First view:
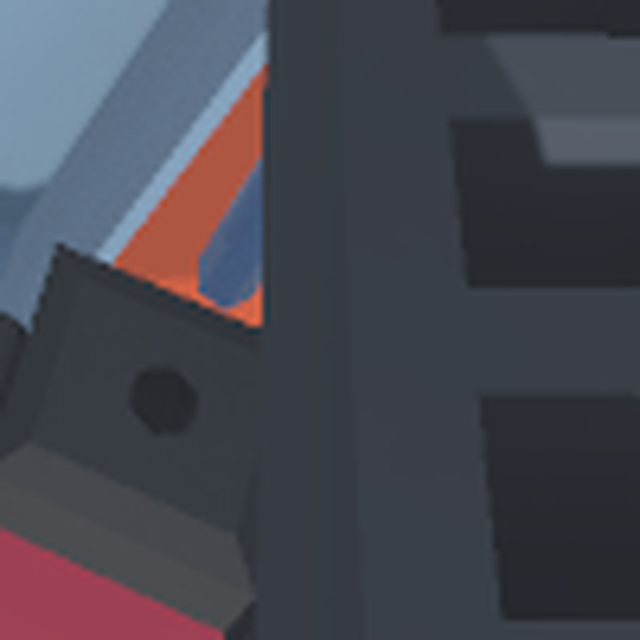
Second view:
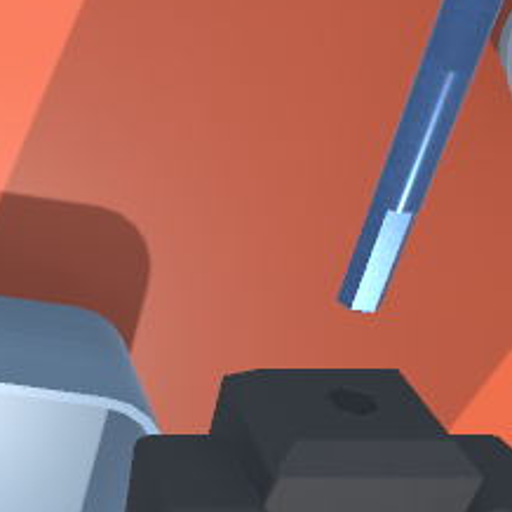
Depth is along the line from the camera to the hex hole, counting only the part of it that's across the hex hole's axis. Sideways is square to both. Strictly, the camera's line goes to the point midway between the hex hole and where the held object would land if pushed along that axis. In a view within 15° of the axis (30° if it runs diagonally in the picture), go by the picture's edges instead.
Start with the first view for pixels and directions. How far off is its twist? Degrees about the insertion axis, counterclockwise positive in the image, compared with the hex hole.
+18
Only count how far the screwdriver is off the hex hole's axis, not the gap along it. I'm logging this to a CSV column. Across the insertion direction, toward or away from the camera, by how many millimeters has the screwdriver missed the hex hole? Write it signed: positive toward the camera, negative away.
-7
